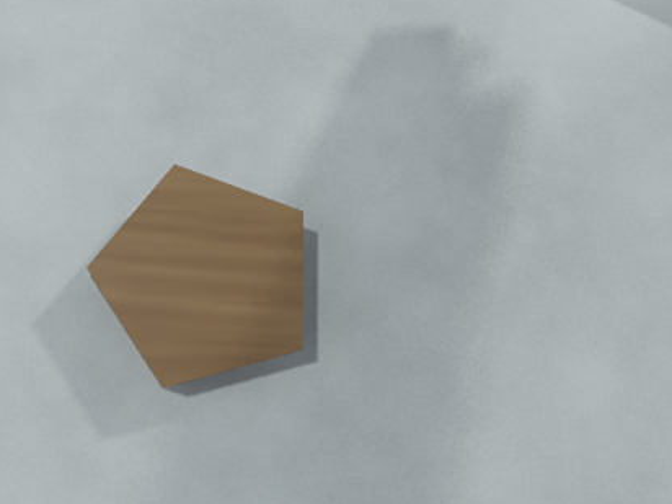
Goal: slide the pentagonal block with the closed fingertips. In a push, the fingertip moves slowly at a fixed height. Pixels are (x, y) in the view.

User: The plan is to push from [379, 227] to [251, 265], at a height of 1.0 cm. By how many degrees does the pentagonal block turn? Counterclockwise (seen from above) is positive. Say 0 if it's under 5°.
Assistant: 0
